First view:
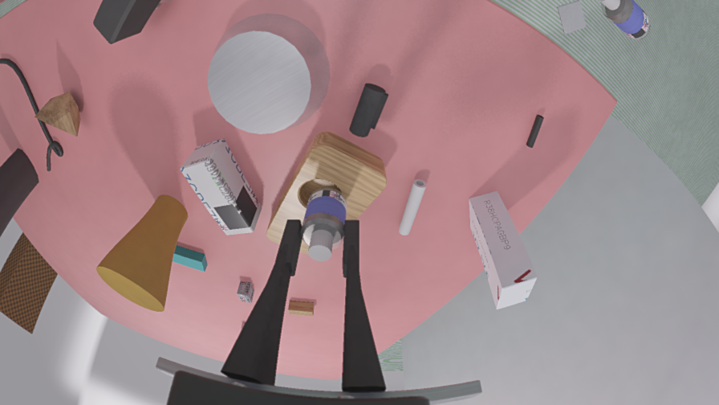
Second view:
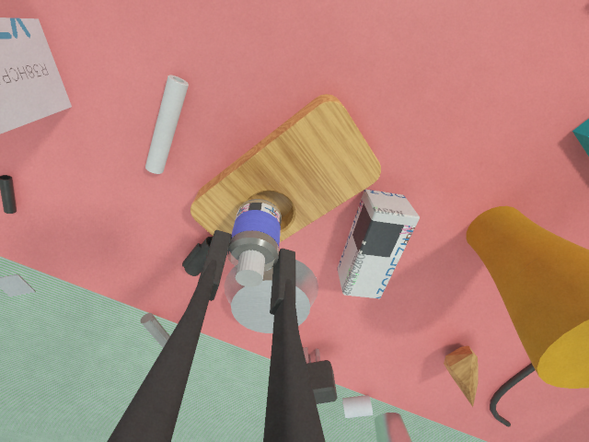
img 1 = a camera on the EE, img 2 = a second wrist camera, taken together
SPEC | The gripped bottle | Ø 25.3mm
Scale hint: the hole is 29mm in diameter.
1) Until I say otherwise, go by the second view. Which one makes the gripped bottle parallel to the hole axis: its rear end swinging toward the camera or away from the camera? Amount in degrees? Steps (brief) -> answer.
If it were straight, the gripped bottle would be seen about 33° from end-on
It's seen about 40° from end-on
Its rear end leans 40 - 33 = 7° away from the camera, so its leading end points toward the camera
So: Toward, 7 degrees
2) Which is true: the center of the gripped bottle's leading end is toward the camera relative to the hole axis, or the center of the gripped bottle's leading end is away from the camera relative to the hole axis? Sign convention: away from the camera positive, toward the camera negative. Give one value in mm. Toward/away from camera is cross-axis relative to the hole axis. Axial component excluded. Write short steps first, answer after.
The second view: leading end at [259, 214], hole at [269, 213]
The first view: leading end at [327, 201], hole at [320, 197]
Let g be the gap along the axis, d the offset away from the second view's camera, and s the offset to the right in the second view
s ≈ -5.6 mm
In the second view it looks 0.9 mm out along the axis: 0.53 g + 0.85 d + 0.03 s = 0.9
In the first view it looks 2.1 mm out along the axis: 0.68 g - 0.66 d + 0.32 s = 2.1
Solving: g = 4.3 mm, d = -1.4 mm
So: -1.4
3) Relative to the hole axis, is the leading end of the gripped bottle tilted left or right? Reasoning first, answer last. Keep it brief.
Leading end at [259, 214]
30 mm back along its center line: [253, 252]
If it were straight, that would be at [255, 246]
The difference has a component of 1.7 px left
At about 2.02 px/mm, that's 1.7 / 2.02 = 0.8 mm
Its rear end leans asin(0.8 / 30) = 2° that way, so its leading end points right
So: Right
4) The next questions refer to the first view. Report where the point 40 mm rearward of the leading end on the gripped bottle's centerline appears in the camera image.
[321, 244]
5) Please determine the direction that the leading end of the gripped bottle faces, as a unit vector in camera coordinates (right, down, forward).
[0.00, -0.59, 0.81]
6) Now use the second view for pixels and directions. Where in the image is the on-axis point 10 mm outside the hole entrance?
[268, 223]
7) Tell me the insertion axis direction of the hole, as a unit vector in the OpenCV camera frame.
[-0.03, -0.55, 0.83]
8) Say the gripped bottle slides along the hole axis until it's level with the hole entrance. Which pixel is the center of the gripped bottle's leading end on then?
[260, 210]
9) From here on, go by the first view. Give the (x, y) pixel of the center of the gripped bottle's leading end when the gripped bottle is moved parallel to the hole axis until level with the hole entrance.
[328, 197]
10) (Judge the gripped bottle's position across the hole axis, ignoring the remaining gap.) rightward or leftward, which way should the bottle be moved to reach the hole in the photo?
leftward
